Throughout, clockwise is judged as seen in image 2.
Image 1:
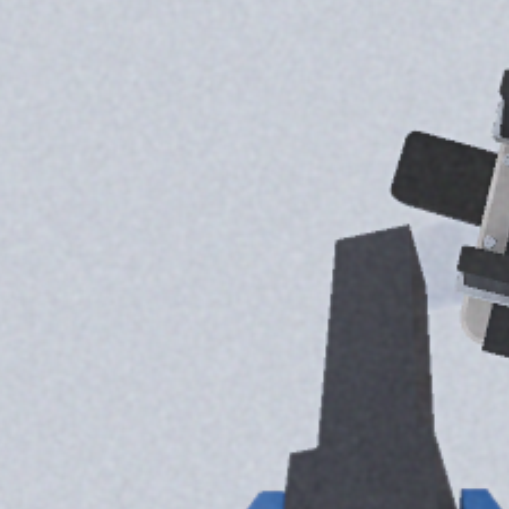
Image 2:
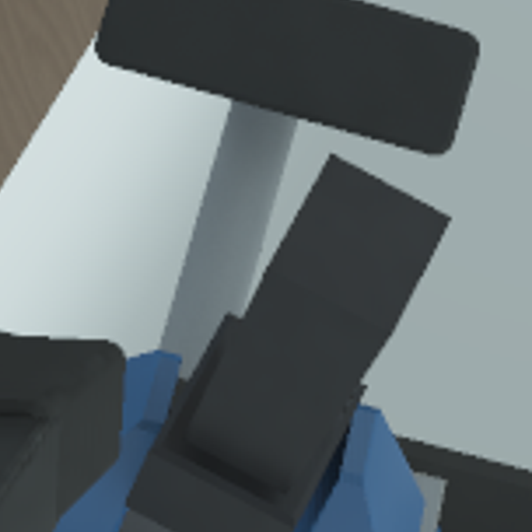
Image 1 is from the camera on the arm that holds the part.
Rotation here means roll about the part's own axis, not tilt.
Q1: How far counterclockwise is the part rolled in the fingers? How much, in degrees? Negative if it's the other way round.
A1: -13.7
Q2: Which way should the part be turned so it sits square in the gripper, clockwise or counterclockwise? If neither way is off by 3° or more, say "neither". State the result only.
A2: counterclockwise
